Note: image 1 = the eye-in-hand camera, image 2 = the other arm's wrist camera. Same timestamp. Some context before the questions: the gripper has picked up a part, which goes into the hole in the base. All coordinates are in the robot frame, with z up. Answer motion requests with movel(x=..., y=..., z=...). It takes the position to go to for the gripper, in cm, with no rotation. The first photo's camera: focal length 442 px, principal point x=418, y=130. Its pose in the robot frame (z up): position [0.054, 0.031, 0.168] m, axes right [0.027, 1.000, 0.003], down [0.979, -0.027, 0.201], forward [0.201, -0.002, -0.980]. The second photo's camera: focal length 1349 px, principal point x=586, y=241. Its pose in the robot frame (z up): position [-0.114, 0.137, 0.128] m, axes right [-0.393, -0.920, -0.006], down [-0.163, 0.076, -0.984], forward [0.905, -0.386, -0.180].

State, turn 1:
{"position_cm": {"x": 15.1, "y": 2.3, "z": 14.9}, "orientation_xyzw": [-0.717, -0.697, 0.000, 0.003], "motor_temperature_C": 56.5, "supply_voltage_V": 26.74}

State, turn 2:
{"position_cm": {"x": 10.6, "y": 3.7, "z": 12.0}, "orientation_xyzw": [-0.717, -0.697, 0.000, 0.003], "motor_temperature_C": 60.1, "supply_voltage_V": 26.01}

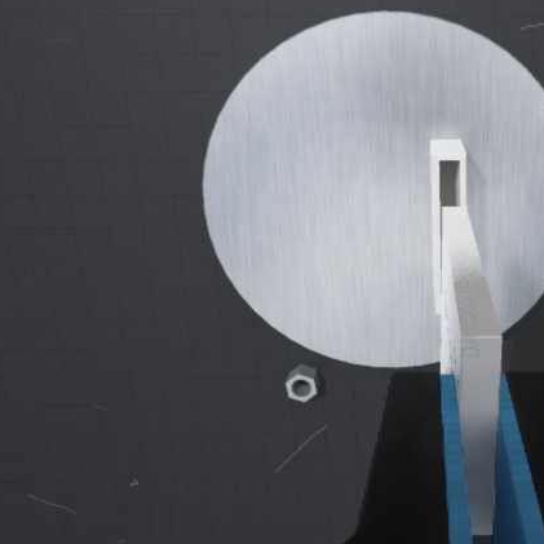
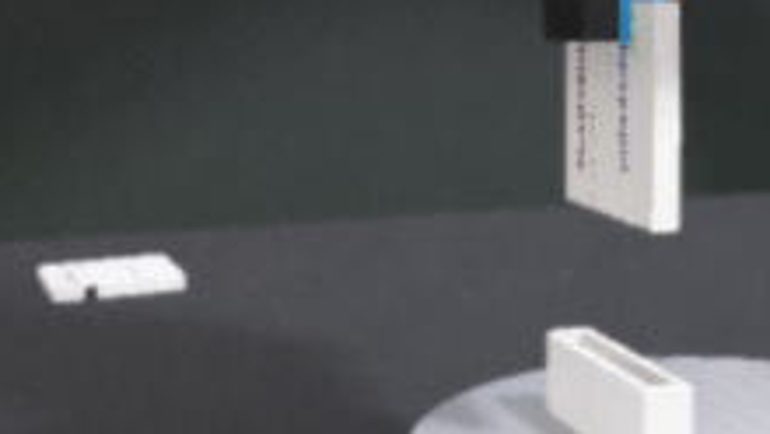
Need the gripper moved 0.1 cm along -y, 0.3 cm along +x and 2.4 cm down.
movel(x=10.9, y=3.6, z=9.6)

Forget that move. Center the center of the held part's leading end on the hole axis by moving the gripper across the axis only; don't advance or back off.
movel(x=10.5, y=3.9, z=12.0)

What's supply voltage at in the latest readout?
26.01 V
